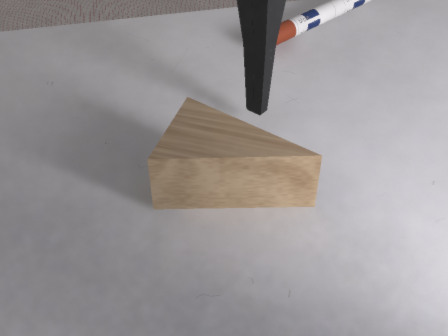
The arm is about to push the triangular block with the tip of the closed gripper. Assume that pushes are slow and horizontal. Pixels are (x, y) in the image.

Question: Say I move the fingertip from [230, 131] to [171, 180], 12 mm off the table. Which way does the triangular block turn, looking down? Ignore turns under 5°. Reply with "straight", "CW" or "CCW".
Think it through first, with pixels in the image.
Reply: In the image, it goes mostly left.
The center of mass is at [217, 161]. Projected to the push's height, it's at [217, 172].
The push's line passes above the center of mass.
Pushing left, above the center of mass, turns it counterclockwise.
Answer: CCW
